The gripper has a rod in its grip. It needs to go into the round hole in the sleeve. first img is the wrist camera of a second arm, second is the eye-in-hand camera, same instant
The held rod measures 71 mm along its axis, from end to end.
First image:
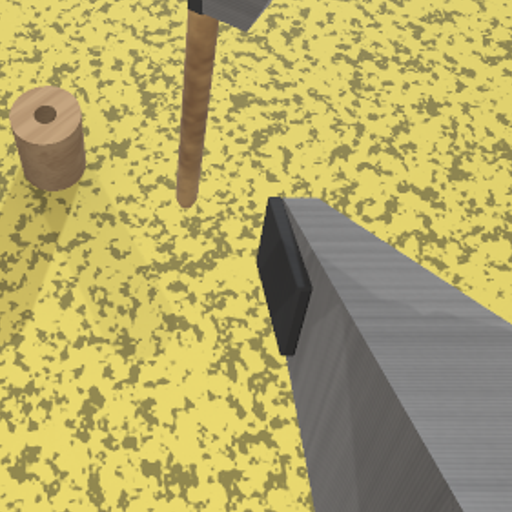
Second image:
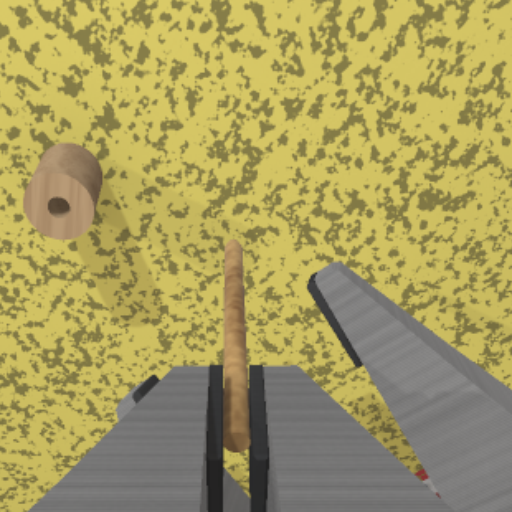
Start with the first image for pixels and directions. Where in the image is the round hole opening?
(45, 114)

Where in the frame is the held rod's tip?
(186, 203)

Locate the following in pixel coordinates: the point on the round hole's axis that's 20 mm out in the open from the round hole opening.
(34, 57)

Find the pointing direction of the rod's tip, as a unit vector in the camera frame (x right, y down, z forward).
[0.07, 0.48, 0.87]

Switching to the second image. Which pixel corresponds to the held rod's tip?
(233, 244)

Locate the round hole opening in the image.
(58, 207)

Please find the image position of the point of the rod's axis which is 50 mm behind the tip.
(235, 365)

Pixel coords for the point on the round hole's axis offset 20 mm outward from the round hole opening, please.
(45, 244)

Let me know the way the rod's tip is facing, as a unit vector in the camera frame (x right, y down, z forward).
[0.02, -0.63, 0.77]

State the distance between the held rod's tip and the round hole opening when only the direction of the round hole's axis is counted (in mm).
9.8 mm

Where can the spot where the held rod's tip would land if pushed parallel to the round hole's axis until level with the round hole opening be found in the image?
(231, 227)

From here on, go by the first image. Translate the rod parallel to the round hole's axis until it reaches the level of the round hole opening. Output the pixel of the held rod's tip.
(182, 224)

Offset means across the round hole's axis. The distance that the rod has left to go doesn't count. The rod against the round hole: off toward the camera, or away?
toward the camera

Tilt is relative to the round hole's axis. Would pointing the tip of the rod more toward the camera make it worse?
Yes

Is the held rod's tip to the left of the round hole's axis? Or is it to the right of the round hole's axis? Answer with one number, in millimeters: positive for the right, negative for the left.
30.4

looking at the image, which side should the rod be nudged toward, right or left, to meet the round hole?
left

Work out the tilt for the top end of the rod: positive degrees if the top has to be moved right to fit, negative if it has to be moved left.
+2.0°

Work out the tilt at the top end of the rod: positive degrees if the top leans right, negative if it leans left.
-2.0°

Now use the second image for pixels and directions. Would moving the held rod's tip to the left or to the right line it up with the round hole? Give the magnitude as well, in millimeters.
Left, 43.5 mm

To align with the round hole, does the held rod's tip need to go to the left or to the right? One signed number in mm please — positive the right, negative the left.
-43.5
